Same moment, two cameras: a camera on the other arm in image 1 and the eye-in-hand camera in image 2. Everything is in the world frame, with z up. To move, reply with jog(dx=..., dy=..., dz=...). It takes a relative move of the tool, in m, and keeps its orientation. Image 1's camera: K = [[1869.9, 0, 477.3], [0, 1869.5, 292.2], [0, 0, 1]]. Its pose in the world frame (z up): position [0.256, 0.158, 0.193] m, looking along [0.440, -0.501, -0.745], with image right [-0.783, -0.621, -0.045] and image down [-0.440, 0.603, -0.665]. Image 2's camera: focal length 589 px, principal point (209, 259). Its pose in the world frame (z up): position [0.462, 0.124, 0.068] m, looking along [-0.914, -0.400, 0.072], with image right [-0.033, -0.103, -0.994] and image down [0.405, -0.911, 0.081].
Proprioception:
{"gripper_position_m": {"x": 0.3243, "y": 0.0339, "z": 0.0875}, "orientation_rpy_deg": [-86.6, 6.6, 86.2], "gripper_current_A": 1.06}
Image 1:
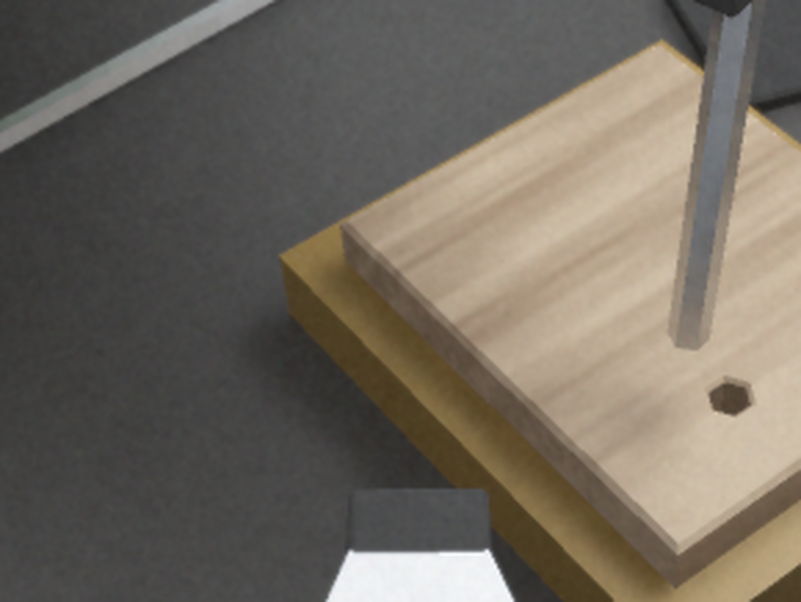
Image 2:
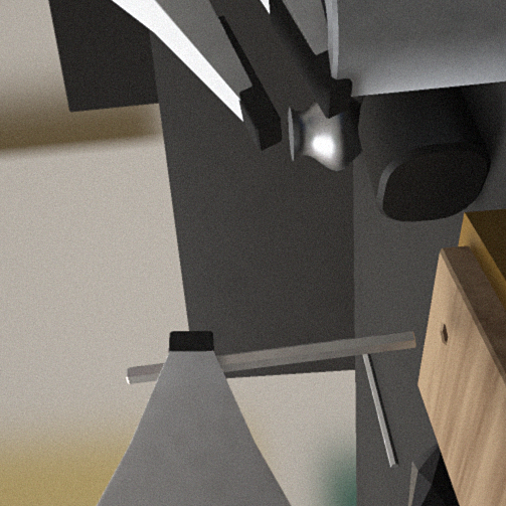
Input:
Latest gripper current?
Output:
1.06 A
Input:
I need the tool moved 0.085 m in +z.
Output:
jog(dx=0.0000, dy=0.0000, dz=0.0850)
